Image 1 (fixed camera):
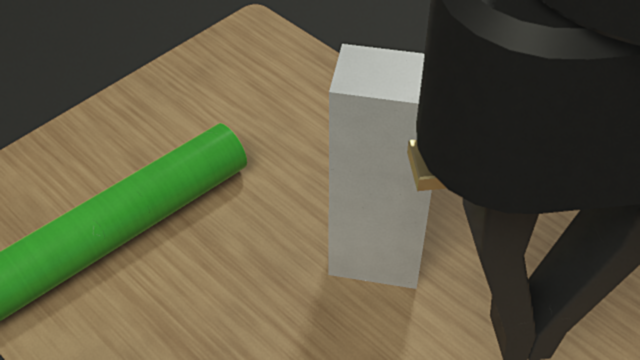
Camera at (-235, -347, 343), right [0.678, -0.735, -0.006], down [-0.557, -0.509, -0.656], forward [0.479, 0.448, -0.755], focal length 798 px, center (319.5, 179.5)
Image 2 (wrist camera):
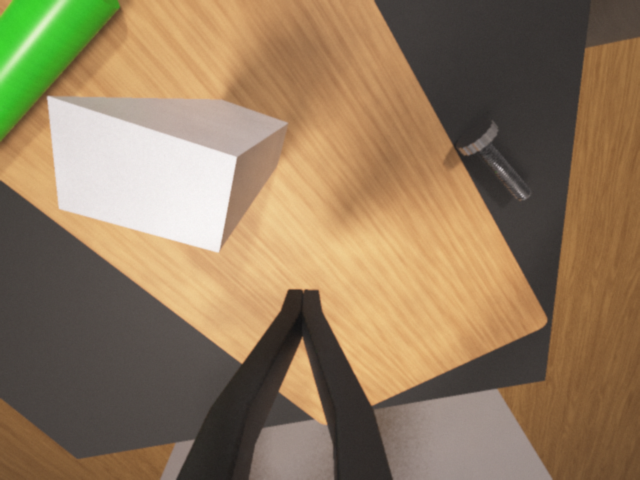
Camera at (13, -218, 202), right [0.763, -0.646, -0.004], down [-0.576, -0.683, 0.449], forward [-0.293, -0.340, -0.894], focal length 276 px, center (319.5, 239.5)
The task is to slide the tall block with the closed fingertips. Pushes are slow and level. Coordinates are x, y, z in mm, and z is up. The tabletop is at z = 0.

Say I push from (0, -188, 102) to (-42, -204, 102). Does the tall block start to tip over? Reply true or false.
true
